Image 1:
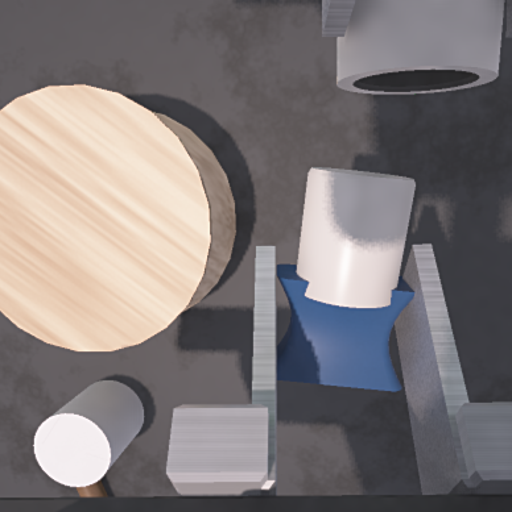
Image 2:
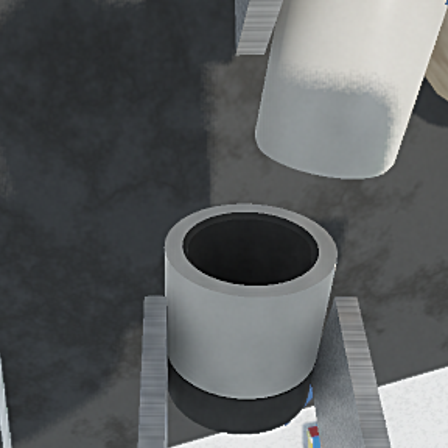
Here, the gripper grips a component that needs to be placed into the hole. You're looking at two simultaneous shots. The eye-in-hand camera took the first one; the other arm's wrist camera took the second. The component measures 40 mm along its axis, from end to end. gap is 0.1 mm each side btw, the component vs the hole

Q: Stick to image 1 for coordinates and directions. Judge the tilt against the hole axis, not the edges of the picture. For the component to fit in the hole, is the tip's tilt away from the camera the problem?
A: No

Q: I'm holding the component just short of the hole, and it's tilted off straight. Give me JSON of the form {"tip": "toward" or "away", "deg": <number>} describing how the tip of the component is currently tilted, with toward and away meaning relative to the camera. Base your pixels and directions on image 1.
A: {"tip": "toward", "deg": 2}

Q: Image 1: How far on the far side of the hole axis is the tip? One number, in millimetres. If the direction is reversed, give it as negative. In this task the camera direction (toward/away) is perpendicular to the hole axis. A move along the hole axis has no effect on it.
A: -2

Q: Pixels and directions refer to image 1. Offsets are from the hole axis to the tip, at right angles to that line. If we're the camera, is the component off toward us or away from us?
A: toward us

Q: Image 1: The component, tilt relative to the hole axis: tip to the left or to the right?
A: Right
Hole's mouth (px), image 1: (414, 82)
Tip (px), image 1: (362, 173)
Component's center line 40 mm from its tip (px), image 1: (332, 371)
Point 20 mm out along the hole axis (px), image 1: (408, 197)
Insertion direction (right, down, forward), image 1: [-0.01, -0.97, -0.25]
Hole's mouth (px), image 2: (250, 245)
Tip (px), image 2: (322, 151)
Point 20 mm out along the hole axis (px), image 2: (262, 118)
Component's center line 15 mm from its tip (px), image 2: (353, 32)
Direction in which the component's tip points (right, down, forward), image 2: [-0.11, 0.77, 0.63]
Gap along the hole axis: 16 mm
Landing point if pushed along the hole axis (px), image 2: (306, 247)
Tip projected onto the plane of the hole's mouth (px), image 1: (364, 81)

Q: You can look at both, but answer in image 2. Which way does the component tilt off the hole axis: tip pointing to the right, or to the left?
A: Left

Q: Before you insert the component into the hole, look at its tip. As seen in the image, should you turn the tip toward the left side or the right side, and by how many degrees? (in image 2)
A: The right side, 6 degrees
